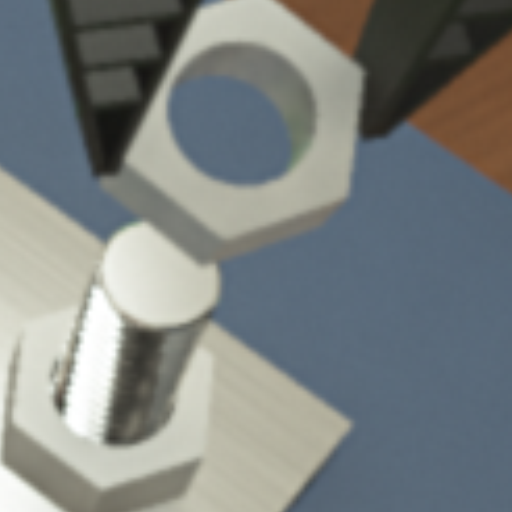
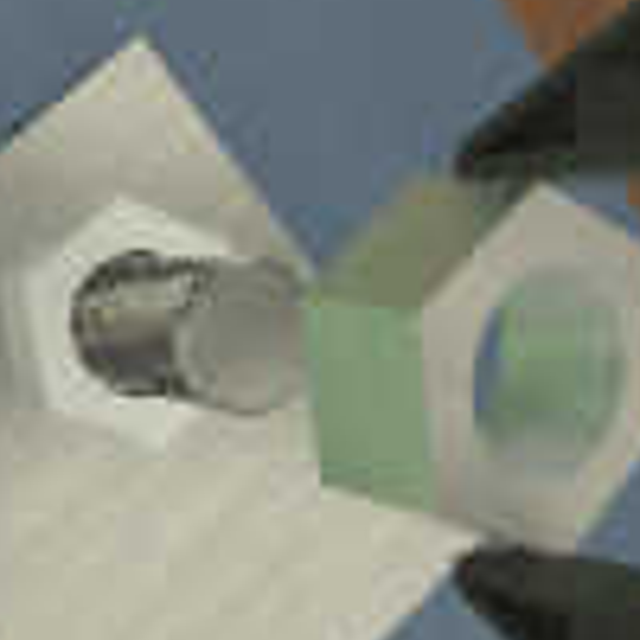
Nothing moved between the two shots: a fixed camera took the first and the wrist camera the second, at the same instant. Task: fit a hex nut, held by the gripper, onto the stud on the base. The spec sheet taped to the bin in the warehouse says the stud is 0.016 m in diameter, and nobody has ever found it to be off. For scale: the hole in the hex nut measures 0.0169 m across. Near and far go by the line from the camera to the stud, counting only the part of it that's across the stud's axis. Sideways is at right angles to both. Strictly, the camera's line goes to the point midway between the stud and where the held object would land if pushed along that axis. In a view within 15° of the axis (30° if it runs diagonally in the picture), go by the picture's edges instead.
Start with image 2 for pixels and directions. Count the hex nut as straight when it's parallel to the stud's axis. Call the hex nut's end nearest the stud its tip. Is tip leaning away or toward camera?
toward

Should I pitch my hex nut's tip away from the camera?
Yes.

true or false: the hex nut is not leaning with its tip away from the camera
true

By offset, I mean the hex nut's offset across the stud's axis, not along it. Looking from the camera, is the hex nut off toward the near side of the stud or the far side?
Far side

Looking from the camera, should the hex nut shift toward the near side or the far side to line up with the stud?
Near side

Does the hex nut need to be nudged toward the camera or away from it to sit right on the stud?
Toward it
